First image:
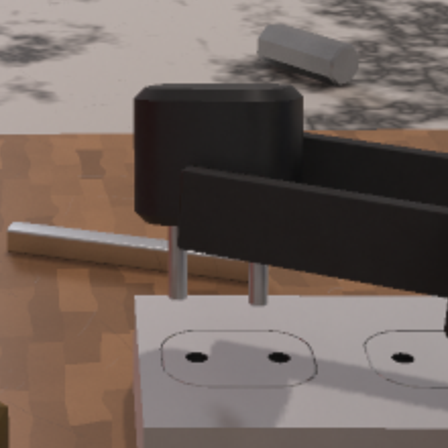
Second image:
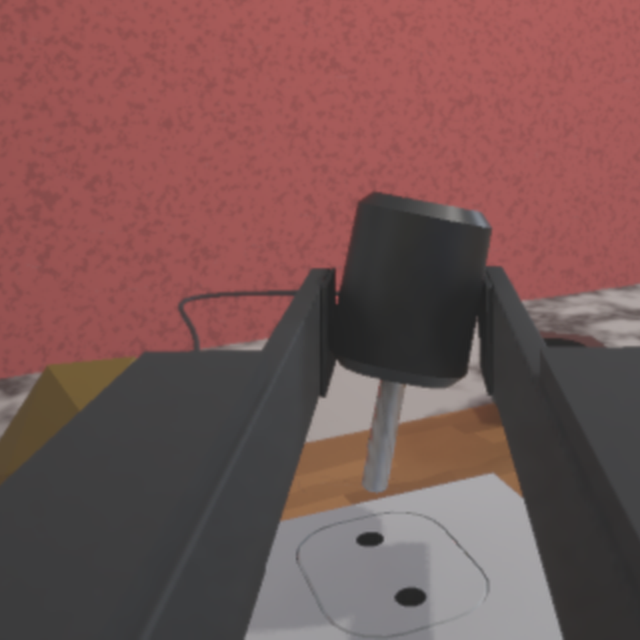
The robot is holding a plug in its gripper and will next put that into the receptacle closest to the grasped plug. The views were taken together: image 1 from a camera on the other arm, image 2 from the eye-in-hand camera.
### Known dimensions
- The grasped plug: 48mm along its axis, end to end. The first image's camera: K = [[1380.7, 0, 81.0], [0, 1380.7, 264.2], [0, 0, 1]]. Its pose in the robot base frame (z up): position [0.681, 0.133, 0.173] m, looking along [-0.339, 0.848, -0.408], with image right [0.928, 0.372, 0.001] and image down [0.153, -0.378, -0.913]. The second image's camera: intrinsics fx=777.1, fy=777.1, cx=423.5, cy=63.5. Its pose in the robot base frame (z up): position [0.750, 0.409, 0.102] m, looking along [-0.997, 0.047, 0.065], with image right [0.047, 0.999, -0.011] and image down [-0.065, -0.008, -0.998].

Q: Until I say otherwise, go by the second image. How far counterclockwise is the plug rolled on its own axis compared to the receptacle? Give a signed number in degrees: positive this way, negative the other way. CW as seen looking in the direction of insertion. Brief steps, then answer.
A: Across its leading end, its midline runs from [364, 466] to [386, 471]
Matched to the receptacle, that would run from [364, 468] to [386, 469]
So it's rolled about 23° clockwise
Answer: -23
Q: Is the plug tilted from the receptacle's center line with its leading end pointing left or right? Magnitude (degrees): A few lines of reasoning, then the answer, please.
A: Leading end at [375, 469]
30 mm back along its center line: [407, 299]
If it were straight, that would be at [374, 300]
The difference has a component of 33.4 px right
At about 5.41 px/mm, that's 33.4 / 5.41 = 6.2 mm
Its back end leans asin(6.2 / 30) = 12° that way, so its leading end points left
Answer: Left, 12 deg
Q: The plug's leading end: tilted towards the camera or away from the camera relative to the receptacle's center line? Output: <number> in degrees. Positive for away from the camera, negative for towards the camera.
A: -6
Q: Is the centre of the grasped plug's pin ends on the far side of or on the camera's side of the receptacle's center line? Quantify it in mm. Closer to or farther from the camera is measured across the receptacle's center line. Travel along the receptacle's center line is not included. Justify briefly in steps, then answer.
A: The second image: leading end at [375, 469], receptacle at [389, 566]
The first image: leading end at [217, 302], receptacle at [238, 357]
Let g be the gap along the axis, d the offset away from the second image's camera, and s the offset to the right in the second image
s ≈ -2.2 mm
In the second image it looks 14.8 mm out along the axis: 0.87 g + 0.49 d = 14.8
In the first image it looks -5.2 mm across the axis (right is positive): -0.97 d + 0.24 s = -5.2
Solving: g = 14.3 mm, d = 4.8 mm
Answer: Far side, 4.8 mm
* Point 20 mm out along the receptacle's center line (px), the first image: [242, 278]
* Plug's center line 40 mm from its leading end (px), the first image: [218, 124]
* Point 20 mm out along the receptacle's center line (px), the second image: [388, 447]
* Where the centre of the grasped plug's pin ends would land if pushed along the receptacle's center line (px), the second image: [376, 551]
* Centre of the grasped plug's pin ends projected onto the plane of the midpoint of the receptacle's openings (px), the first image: [214, 358]
